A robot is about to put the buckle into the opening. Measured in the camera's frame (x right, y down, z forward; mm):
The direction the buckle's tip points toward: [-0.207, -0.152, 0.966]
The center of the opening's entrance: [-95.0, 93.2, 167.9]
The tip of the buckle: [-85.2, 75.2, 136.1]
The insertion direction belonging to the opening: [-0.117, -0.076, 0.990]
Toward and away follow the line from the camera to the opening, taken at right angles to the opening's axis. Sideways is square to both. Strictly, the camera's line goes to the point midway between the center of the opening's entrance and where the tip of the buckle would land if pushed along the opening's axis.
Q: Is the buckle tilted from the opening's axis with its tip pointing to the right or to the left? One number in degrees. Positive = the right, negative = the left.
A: -6.8
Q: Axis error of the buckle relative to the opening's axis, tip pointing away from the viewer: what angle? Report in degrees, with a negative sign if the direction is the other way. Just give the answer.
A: -0.4
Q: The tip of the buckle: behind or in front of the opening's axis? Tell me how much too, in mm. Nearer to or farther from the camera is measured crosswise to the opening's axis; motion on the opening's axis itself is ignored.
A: in front, 20.0 mm
